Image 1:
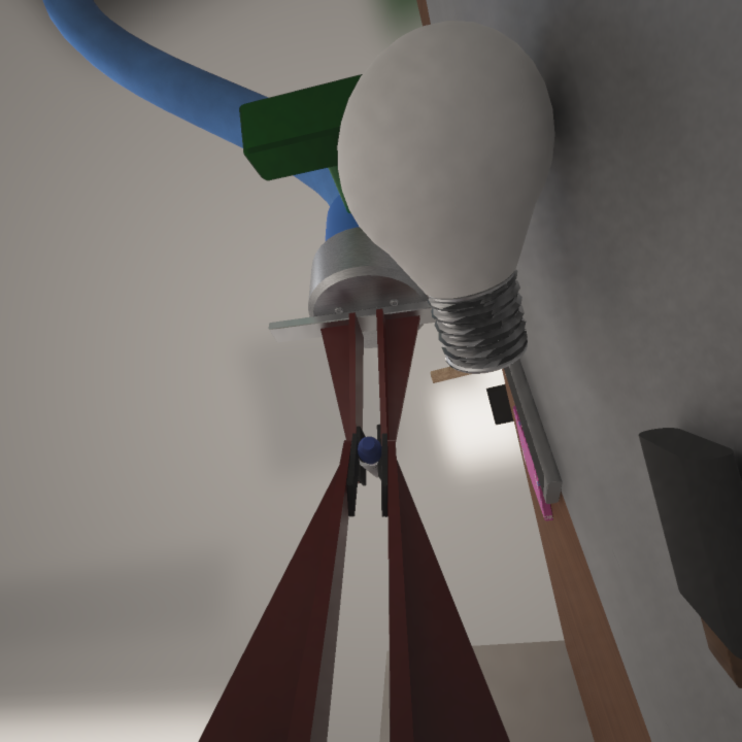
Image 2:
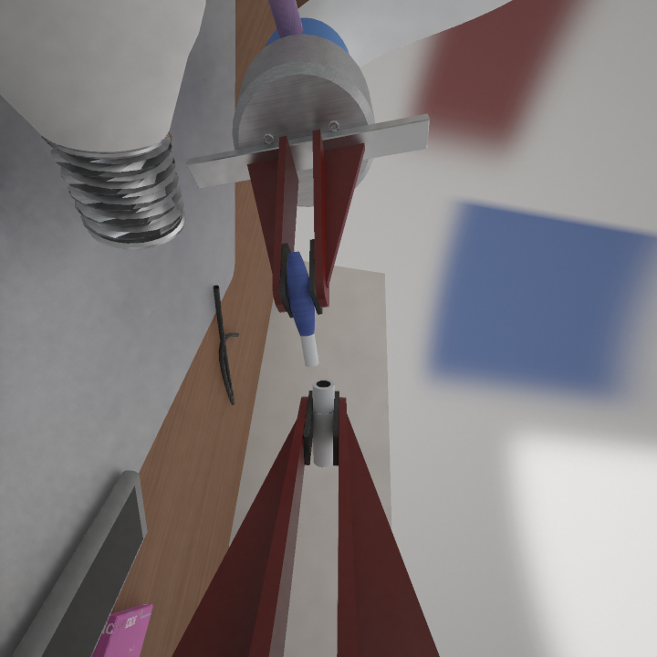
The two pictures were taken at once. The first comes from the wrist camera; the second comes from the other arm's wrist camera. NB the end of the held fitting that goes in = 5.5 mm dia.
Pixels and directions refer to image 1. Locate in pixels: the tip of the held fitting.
[372, 459]
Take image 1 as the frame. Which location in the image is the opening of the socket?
[365, 456]
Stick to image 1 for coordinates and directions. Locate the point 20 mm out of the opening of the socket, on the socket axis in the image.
[355, 446]
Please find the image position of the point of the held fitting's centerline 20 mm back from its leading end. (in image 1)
[370, 453]
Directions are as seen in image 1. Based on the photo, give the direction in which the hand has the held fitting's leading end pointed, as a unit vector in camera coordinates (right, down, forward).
[0.04, 0.34, 0.94]
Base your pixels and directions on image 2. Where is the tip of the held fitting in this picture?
[312, 364]
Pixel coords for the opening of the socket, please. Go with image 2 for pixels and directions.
[323, 383]
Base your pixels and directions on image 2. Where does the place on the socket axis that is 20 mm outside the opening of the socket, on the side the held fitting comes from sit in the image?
[323, 335]
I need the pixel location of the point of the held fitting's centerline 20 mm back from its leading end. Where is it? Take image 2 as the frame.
[303, 314]
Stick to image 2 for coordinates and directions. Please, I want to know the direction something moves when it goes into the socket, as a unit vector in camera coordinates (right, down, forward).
[-0.01, 0.94, 0.33]
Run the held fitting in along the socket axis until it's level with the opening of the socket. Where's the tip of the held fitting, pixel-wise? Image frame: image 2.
[312, 379]
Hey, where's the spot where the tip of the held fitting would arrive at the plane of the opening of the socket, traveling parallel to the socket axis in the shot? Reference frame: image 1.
[375, 462]
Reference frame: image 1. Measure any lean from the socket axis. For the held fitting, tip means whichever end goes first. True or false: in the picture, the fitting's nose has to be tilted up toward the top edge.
False
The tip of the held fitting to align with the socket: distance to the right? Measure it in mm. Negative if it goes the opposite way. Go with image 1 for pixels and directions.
-4.7
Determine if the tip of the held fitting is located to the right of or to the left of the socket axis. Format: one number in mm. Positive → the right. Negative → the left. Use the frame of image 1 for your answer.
4.7
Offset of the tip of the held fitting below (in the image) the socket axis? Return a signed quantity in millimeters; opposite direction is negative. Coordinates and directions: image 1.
2.9
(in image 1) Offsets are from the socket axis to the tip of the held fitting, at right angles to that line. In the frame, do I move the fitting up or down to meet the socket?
up
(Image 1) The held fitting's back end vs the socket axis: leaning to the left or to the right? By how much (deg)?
9° right
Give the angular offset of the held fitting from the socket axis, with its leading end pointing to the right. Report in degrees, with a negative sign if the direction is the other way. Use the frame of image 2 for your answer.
8
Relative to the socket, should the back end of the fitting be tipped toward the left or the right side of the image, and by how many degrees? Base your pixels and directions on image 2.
Toward the right side, 8 degrees
